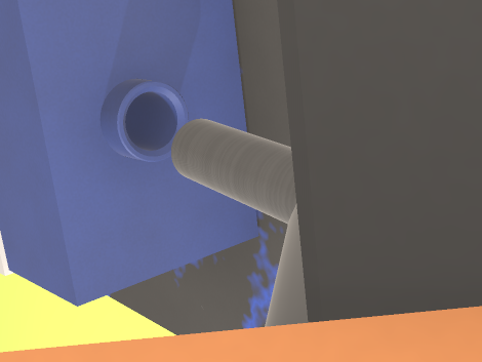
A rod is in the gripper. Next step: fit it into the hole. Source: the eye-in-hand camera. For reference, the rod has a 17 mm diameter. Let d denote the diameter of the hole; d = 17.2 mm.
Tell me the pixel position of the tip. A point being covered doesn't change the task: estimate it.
(197, 148)

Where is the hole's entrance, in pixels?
(155, 121)

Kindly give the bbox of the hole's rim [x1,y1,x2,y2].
[128, 91, 180, 151]

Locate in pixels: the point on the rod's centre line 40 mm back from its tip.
(282, 182)

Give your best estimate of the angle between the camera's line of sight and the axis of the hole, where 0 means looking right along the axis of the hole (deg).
32.4°

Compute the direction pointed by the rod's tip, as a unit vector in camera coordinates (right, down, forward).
[-0.66, -0.24, 0.71]

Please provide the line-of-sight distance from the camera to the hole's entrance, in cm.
22.6 cm

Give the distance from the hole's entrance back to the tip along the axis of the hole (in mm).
19.1 mm

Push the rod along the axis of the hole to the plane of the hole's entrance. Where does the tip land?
(159, 140)

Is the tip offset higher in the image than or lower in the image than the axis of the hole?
lower

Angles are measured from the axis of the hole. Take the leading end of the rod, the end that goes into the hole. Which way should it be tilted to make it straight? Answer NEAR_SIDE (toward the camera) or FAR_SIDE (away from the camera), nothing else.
NEAR_SIDE

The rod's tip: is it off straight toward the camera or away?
Away, by 4.3°.

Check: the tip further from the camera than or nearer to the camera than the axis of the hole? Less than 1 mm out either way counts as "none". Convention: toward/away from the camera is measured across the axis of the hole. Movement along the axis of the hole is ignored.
further

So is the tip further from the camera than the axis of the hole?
yes

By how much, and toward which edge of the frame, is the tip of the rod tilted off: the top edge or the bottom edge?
5.5° toward the top edge
